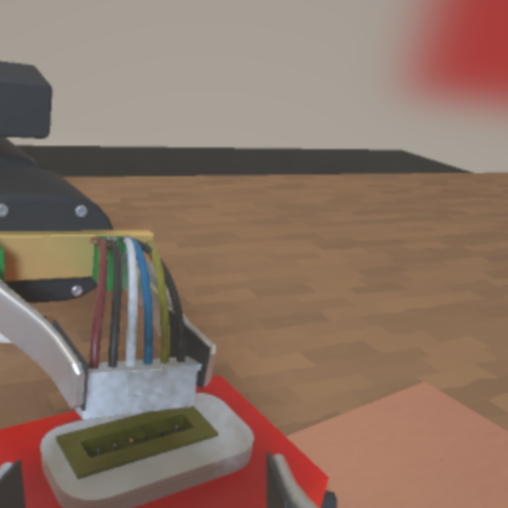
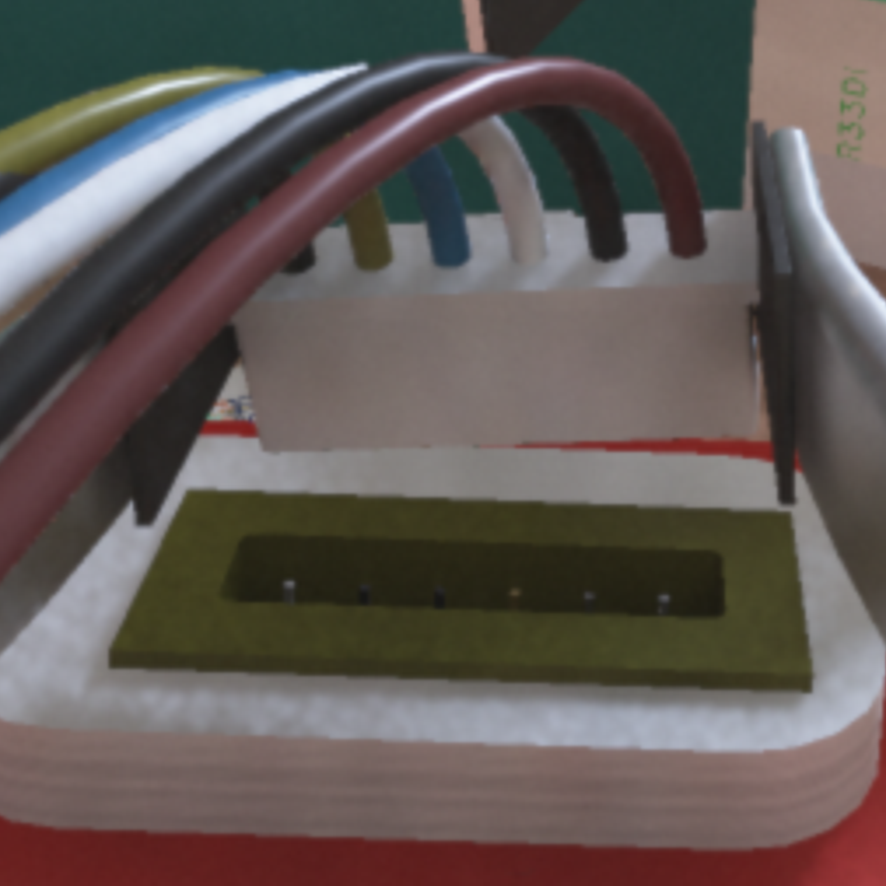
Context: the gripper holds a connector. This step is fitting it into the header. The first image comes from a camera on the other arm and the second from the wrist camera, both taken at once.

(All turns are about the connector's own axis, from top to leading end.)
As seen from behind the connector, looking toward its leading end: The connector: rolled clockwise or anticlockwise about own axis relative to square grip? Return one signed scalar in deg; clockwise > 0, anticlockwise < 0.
3
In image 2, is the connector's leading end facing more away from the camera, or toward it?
Away
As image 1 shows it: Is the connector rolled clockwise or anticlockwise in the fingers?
Clockwise
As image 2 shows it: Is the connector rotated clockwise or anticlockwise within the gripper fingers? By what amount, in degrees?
3° clockwise
